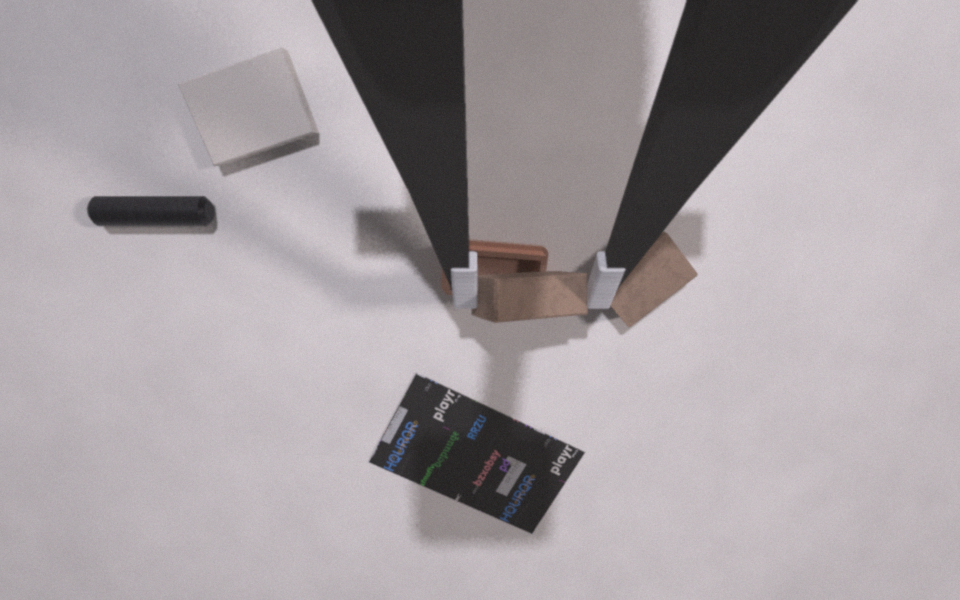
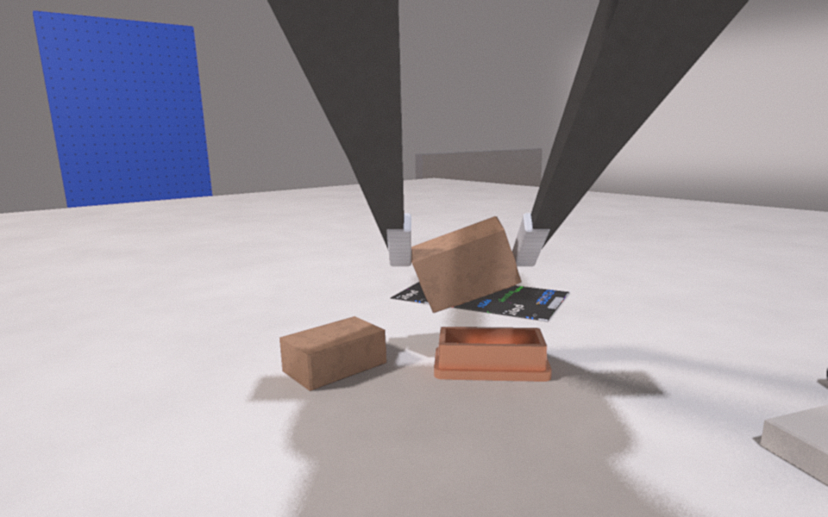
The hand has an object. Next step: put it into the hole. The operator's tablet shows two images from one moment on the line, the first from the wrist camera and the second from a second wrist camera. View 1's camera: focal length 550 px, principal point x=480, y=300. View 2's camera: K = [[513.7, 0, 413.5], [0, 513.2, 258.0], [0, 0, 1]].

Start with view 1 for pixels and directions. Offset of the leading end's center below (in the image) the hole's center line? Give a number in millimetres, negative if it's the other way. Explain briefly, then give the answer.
Leading end at x=514, y=292, hole at x=495, y=275
Gap along the axis ≈ 18.3 mm
Pushed straight in, it lands at x=510, y=280
Its miss has a component of 5.4 px down in the image
Scale that way ≈ 2.34 px/mm
Offset = 5.4 / 2.34 = 2.3 mm
So: +2.3

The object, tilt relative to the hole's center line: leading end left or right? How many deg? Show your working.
Leading end at x=514, y=292
20 mm back along its center line: x=537, y=296
If it were straight, that would be at x=518, y=307
The difference has a component of 19.2 px right
At about 2.85 px/mm, that's 19.2 / 2.85 = 6.7 mm
Its tail end leans asin(6.7 / 20) = 20° that way, so its leading end points left
So: Left, 20 degrees

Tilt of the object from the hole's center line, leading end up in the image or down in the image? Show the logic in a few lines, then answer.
Leading end at x=514, y=292
20 mm back along its center line: x=537, y=296
If it were straight, that would be at x=518, y=307
The difference has a component of 9.2 px up in the image
At about 2.74 px/mm, that's 9.2 / 2.74 = 3.4 mm
Its tail end leans asin(3.4 / 20) = 10° that way, so its leading end points down in the image
So: Down

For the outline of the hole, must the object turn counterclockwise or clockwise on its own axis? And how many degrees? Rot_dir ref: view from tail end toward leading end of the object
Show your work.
Across its leading end, its midline runs from x=513, y=275 to x=514, y=308
Matched to the hole, that would run from x=515, y=275 to x=513, y=309
So it's rolled about 5° counterclockwise
So: Clockwise, 5 degrees
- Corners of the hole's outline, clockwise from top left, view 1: x=452, y=253, x=541, y=260, x=536, y=296, x=450, y=289
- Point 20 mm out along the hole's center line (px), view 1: x=497, y=287
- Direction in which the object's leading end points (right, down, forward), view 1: [-0.36, -0.09, 0.93]
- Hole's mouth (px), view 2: x=491, y=336
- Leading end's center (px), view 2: x=474, y=290
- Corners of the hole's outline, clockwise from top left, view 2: x=445, y=328, x=535, y=329, x=540, y=344, x=444, y=342
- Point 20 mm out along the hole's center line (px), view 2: x=491, y=287
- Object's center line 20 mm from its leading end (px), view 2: x=458, y=247
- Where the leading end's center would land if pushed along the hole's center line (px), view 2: x=474, y=334

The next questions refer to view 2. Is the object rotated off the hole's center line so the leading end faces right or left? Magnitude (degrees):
Right, 18 degrees

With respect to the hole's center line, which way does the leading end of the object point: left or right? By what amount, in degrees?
Right, 18 degrees

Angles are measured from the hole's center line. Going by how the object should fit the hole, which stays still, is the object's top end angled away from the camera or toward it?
The top end is angled 13 degrees toward the camera.
